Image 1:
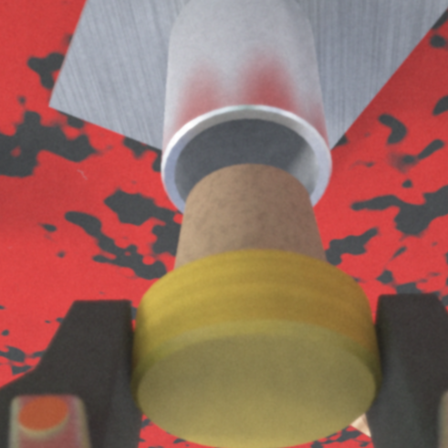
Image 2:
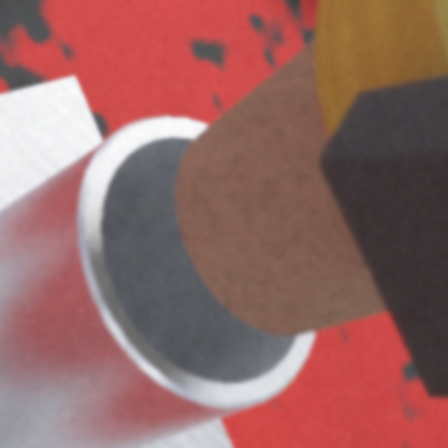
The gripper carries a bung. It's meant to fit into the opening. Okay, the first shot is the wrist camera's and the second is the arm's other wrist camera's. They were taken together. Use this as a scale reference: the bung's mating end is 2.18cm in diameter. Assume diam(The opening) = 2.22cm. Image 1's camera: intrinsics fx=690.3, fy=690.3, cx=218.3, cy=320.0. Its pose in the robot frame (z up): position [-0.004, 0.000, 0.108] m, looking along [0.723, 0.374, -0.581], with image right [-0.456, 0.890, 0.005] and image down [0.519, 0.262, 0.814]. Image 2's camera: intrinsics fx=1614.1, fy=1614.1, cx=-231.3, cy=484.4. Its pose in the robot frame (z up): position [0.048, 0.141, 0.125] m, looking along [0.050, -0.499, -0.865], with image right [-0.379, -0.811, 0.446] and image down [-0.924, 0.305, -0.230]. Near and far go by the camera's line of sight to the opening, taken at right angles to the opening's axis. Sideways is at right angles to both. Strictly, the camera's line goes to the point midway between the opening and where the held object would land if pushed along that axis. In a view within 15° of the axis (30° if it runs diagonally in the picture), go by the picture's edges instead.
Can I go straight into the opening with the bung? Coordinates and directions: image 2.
Yes. It's lined up and straight, so guide it straight in.
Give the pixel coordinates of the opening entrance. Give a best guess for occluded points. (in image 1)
(246, 177)
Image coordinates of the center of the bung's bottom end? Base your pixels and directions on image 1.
(248, 212)
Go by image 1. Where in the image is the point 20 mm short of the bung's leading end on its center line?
(252, 322)
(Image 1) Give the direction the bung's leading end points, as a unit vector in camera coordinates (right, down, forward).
[-0.01, -0.81, 0.58]
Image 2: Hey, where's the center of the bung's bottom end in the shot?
(266, 225)
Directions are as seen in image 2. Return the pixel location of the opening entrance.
(206, 258)
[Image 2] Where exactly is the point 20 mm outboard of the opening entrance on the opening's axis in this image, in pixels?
(390, 162)
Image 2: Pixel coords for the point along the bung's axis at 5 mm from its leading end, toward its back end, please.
(312, 202)
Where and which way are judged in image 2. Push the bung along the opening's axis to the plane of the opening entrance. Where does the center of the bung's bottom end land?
(205, 257)
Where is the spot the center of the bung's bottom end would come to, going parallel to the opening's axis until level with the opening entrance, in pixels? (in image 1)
(246, 177)
